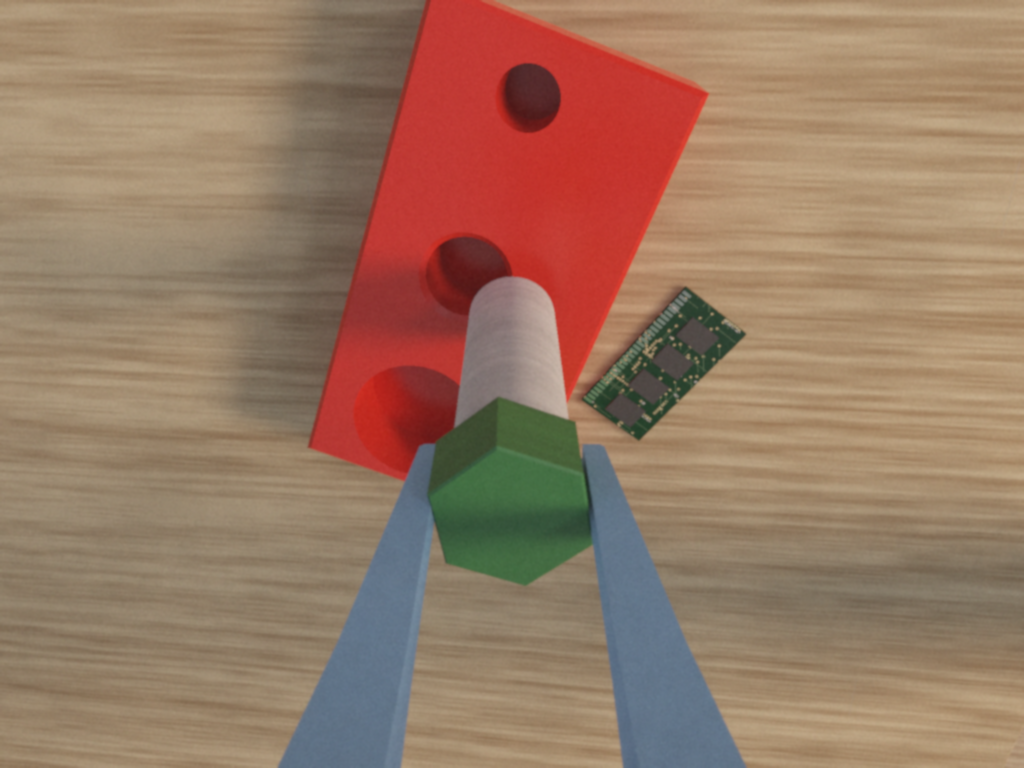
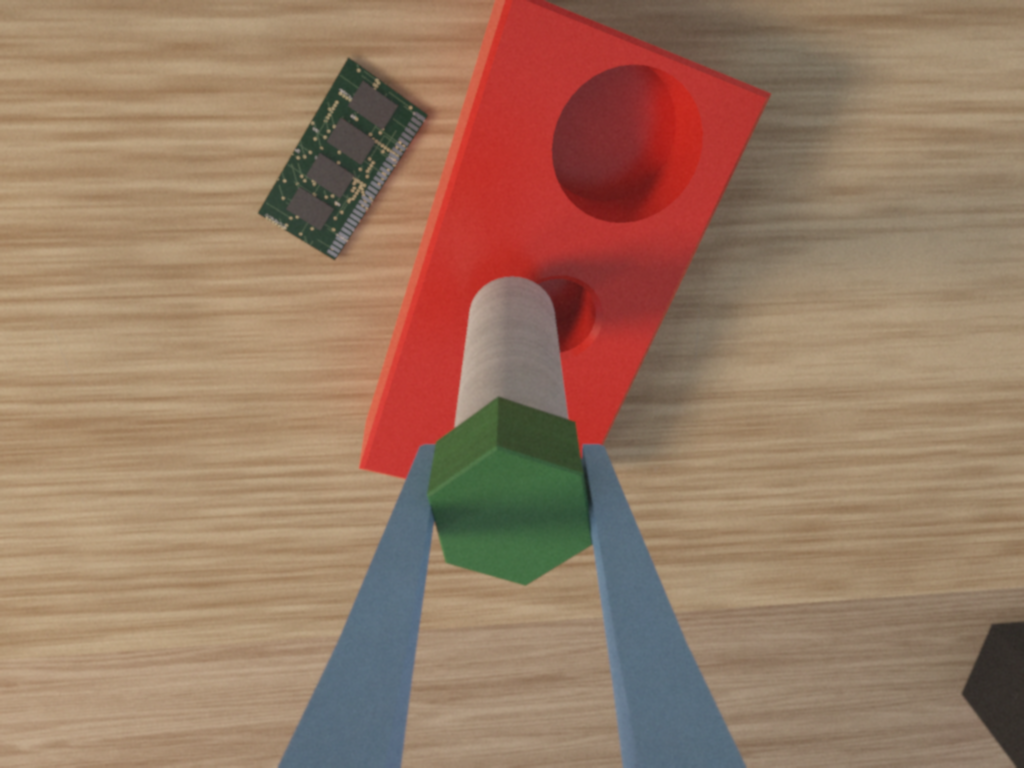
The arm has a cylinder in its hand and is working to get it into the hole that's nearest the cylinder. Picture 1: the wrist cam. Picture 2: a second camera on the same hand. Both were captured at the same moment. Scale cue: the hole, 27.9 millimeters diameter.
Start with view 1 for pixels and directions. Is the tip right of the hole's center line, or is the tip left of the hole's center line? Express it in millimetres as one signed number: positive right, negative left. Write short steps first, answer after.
Tip at x=512, y=315, hole at x=465, y=279
Gap along the axis ≈ 12.0 mm
Pushed straight in, it lands at x=515, y=301
Its miss has a component of 54.5 px right
Scale that way ≈ 2.99 px/mm
Offset = 54.5 / 2.99 = 18.2 mm
So: 18.2

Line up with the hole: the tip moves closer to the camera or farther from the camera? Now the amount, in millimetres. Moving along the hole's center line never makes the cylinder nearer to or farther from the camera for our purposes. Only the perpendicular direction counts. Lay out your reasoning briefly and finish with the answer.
View 1: tip at x=512, y=315, hole at x=465, y=279
View 2: tip at x=511, y=315, hole at x=557, y=319
Let g be the gap along the axis, d the offset away from view 1's camera, and s the offset to the right in view 1
s ≈ 18.2 mm
In view 1 it looks 4.1 mm out along the axis: 0.37 g + 0.93 d - 0.09 s = 4.1
In view 2 it looks -6.5 mm out along the axis: 0.42 g - 0.7 d - 0.58 s = -6.5
Solving: g = 12.0 mm, d = 1.4 mm
So: closer, 1.4 mm
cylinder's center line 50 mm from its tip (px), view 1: x=512, y=389
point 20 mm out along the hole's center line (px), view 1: x=455, y=300
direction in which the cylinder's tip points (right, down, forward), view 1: [0.00, -0.47, 0.88]
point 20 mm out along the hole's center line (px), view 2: x=566, y=344
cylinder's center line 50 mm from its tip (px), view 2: x=511, y=388
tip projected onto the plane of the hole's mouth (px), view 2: x=508, y=301

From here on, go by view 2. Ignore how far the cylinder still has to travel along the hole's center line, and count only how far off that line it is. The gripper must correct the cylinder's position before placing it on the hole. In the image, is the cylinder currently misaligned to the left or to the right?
To the left

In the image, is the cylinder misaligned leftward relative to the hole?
Yes

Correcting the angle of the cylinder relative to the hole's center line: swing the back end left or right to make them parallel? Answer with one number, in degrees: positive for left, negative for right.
-5
